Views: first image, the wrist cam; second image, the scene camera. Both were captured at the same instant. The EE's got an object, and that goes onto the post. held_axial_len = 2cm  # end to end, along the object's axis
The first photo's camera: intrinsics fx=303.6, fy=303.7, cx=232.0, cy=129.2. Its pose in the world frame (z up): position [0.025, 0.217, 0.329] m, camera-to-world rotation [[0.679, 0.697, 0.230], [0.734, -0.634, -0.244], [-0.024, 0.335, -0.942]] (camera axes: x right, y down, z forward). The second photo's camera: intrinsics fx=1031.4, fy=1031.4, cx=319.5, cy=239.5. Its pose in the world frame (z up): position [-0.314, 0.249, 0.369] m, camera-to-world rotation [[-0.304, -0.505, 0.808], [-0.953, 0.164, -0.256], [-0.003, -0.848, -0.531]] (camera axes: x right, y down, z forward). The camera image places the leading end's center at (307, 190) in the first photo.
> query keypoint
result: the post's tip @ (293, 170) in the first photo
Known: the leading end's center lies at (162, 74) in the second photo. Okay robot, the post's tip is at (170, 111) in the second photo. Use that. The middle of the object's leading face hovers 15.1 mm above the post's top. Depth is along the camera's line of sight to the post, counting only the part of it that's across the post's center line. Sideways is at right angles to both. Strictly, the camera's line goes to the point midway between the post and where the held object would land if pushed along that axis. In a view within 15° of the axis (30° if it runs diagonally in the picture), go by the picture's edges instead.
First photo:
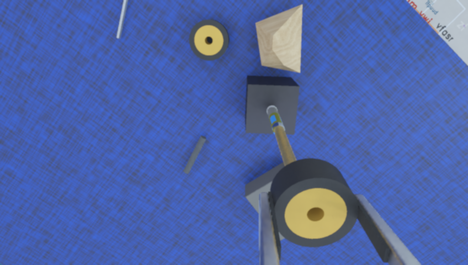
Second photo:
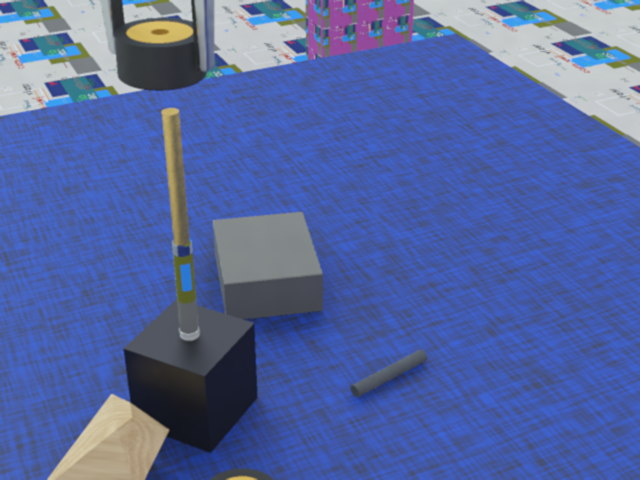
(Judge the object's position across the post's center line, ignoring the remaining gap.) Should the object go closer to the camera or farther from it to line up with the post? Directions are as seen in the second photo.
Closer
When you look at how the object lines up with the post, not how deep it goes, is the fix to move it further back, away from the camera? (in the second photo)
No
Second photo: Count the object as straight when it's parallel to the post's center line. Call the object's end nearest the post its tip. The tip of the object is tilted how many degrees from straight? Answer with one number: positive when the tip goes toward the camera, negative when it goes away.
+2°
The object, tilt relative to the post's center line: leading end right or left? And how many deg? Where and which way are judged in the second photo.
2° left
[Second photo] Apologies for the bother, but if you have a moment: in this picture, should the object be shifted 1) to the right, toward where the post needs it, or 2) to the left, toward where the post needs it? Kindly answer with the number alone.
1
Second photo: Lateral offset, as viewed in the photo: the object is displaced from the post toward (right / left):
Left
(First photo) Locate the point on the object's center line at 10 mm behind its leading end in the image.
(311, 202)
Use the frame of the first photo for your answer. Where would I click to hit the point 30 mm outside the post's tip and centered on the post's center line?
(303, 199)
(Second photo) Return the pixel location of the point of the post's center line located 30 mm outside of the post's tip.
(164, 47)
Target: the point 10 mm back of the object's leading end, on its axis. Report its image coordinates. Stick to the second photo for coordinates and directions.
(161, 53)
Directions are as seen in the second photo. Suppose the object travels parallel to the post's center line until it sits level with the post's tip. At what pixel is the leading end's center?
(165, 106)
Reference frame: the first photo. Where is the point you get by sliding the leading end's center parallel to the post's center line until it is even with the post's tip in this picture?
(301, 176)
